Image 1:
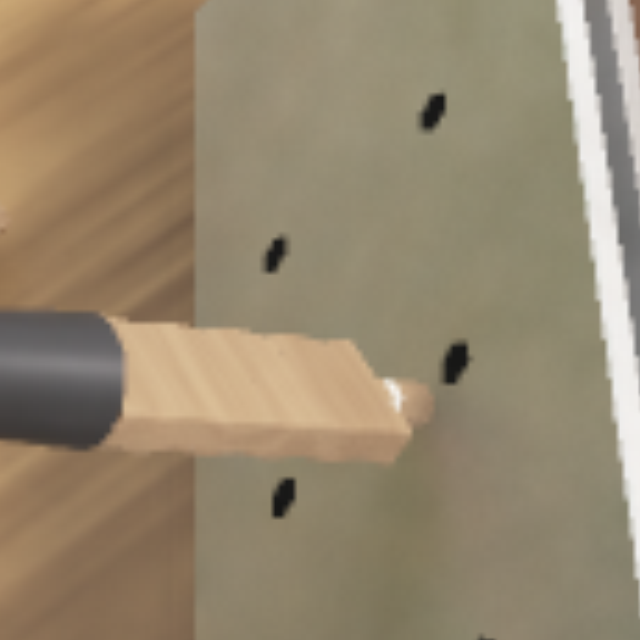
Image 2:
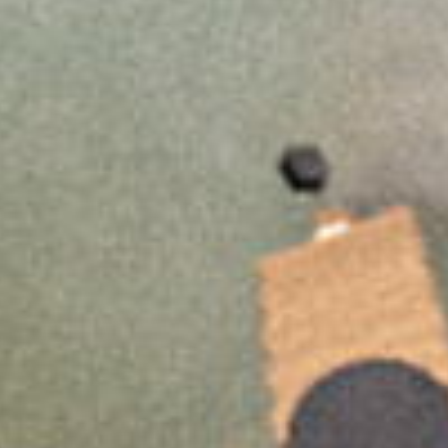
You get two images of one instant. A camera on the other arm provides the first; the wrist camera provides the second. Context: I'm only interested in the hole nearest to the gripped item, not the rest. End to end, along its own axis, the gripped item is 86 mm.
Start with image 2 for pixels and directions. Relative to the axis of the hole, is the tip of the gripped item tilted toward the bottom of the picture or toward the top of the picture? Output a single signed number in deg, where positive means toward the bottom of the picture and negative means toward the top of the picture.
+2
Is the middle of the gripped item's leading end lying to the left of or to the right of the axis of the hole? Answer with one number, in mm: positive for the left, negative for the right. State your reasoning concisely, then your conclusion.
Tip at x=335, y=229, hole at x=304, y=169
Gap along the axis ≈ 0.7 mm
Pushed straight in, it lands at x=337, y=226
Its miss has a component of 30.8 px to the right
Scale that way ≈ 12.41 px/mm
Offset = 30.8 / 12.41 = 2.5 mm
=> -2.5
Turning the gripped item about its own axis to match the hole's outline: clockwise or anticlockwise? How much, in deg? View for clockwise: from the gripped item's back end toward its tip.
Clockwise, 18°
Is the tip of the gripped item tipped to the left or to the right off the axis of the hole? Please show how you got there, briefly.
Tip at x=335, y=229
30 mm back along its center line: x=365, y=386
If it were straight, that would be at x=230, y=396
The difference has a component of 130.4 px to the right
At about 14.49 px/mm, that's 130.4 / 14.49 = 9.0 mm
Its back end leans asin(9.0 / 30) = 17° that way, so its tip points to the left
=> Left
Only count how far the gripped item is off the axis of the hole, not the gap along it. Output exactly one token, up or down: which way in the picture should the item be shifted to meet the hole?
up
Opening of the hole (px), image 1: x=455, y=362
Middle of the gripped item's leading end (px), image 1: x=420, y=405
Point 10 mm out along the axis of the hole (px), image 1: x=368, y=327
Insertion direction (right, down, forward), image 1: [0.80, 0.33, 0.50]
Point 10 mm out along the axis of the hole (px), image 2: x=271, y=216
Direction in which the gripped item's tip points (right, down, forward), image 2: [-0.13, -0.51, 0.85]
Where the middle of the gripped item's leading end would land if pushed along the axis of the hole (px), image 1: x=426, y=407
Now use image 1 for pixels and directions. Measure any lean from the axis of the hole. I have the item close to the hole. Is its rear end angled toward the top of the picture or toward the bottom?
Bottom
